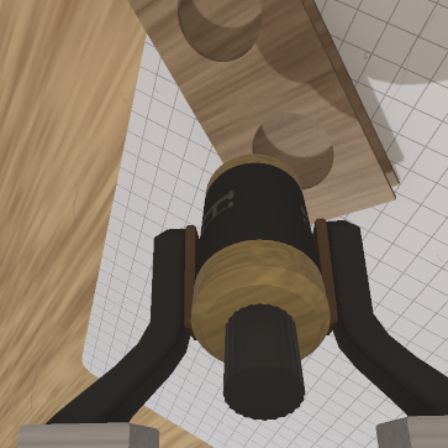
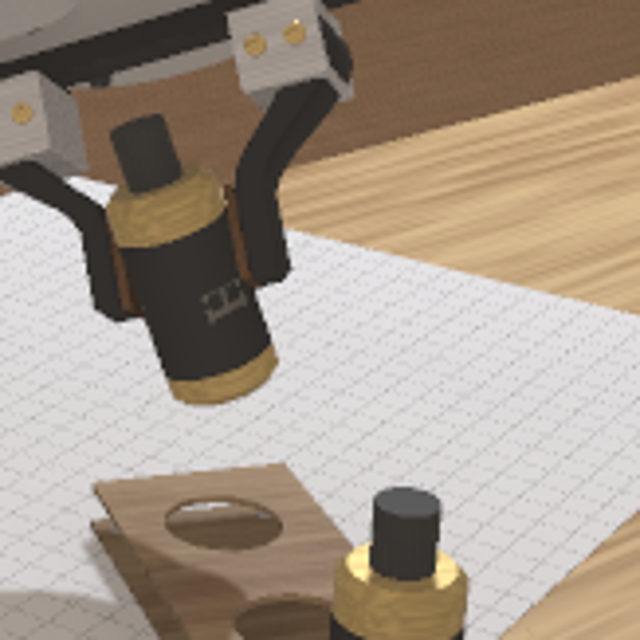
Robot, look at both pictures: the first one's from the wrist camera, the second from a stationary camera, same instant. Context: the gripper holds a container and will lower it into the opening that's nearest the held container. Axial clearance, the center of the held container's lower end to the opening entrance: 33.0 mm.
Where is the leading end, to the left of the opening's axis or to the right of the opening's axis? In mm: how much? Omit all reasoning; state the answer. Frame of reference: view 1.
0 mm
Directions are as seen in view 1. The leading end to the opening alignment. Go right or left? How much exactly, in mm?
0 mm
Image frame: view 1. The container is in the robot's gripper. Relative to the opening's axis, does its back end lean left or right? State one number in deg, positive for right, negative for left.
21
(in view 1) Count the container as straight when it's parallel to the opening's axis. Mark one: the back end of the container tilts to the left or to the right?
right
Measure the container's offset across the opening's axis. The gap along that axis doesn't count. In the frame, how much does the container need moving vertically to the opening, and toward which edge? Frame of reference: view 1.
4 mm, toward the bottom edge
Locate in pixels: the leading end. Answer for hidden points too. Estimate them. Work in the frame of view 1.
x=253, y=194
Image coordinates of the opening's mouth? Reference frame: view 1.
x=291, y=152
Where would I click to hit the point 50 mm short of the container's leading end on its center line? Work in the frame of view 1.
x=262, y=356
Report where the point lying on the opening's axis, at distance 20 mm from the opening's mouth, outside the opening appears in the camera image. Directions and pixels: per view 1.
x=270, y=184
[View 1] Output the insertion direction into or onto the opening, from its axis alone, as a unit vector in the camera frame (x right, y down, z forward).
[0.39, -0.51, 0.77]
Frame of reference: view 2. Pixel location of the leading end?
x=227, y=385
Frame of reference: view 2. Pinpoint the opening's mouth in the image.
x=223, y=523
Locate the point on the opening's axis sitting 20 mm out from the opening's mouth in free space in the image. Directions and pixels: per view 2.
x=227, y=435
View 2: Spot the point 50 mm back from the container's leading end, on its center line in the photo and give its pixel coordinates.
x=147, y=157
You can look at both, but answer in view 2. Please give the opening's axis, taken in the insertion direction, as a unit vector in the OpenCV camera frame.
[-0.01, 0.93, 0.37]
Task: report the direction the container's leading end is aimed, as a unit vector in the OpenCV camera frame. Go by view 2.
[0.34, 0.90, 0.27]
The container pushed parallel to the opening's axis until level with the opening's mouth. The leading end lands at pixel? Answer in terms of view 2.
x=220, y=532
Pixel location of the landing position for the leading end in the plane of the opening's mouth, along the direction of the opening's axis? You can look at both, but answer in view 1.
x=291, y=139
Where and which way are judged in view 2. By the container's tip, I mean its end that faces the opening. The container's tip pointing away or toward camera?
toward
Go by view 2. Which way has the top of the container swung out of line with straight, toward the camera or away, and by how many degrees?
Away from the camera, 2°
